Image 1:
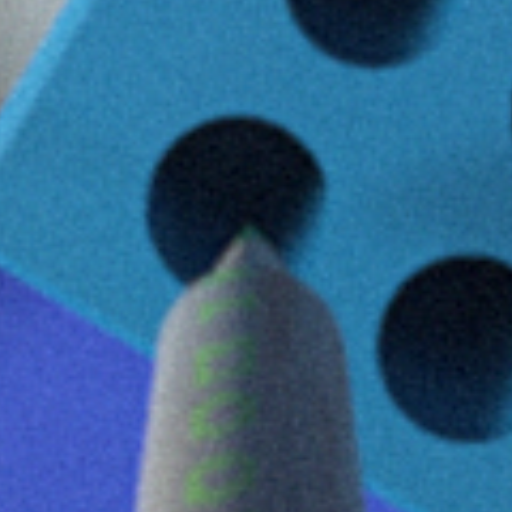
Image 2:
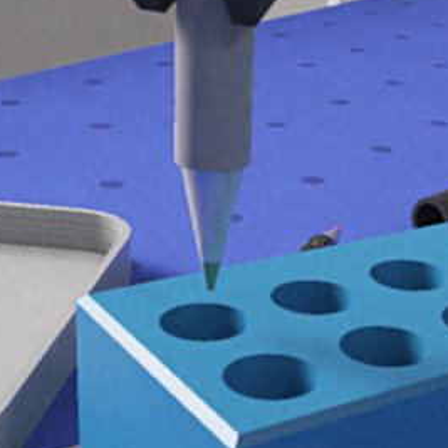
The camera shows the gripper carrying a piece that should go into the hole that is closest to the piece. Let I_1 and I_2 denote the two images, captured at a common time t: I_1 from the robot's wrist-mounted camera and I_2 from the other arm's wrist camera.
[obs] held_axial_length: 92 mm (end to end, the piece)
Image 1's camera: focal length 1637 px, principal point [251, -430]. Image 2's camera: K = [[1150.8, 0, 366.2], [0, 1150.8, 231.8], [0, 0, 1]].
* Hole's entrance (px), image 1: [238, 208]
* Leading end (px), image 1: [251, 236]
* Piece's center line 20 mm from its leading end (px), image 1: [251, 328]
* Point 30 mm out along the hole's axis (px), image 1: [234, 342]
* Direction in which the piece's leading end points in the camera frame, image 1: [0.00, 0.05, 1.00]
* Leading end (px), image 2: [210, 289]
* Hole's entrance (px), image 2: [204, 321]
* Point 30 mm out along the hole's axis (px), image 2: [206, 175]
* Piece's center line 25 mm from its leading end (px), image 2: [213, 166]
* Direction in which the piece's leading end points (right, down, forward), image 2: [-0.07, 0.93, 0.36]
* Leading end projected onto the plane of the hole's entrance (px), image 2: [209, 323]
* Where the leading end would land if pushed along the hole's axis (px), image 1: [251, 209]
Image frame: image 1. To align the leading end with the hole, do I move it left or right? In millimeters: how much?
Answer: 1 mm left
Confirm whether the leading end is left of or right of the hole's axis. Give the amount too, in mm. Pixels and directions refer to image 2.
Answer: 1 mm right
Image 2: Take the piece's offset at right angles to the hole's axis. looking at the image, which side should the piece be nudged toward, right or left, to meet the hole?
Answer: left
